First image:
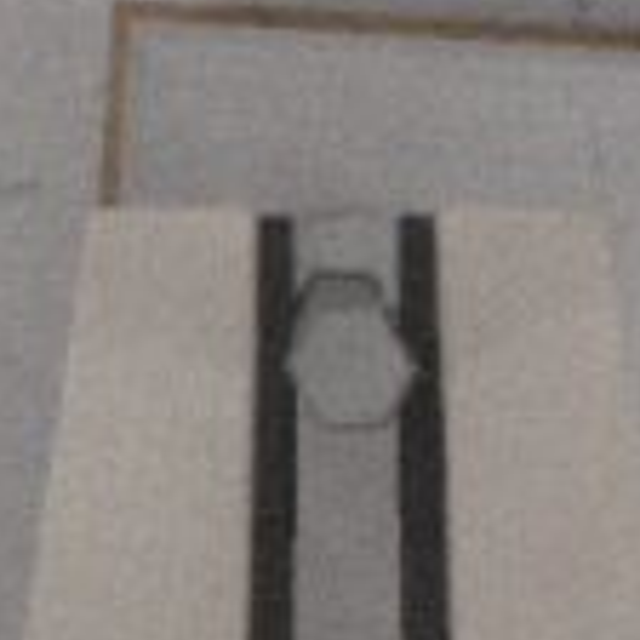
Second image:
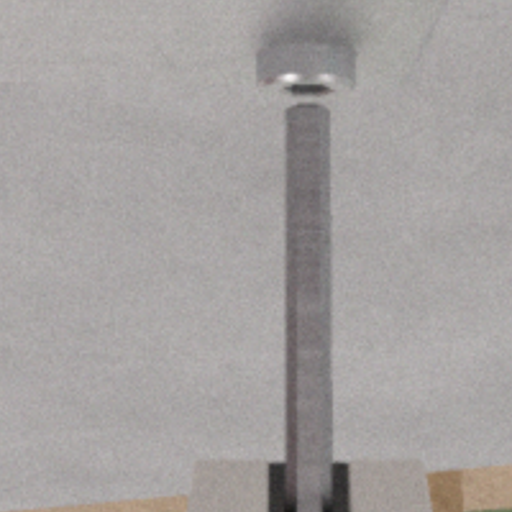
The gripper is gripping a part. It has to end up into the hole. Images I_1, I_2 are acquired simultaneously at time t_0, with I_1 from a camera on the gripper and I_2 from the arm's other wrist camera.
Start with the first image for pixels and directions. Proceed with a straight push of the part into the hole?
Not yet. Turn the part 3° clockwise, as seen from its back end. Then push it straight in.
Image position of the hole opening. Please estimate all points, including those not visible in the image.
[343, 317]
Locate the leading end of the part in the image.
[341, 321]
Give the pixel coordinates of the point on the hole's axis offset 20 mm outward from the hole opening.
[346, 330]
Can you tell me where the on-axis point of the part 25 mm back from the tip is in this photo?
[345, 337]
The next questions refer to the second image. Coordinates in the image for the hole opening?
[306, 90]
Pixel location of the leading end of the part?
[307, 107]
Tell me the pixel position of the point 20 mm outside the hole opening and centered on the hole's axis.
[307, 352]
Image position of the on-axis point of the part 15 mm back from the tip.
[308, 302]
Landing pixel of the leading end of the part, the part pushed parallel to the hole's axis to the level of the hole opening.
[307, 90]
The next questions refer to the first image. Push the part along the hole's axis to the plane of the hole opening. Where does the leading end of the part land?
[341, 320]
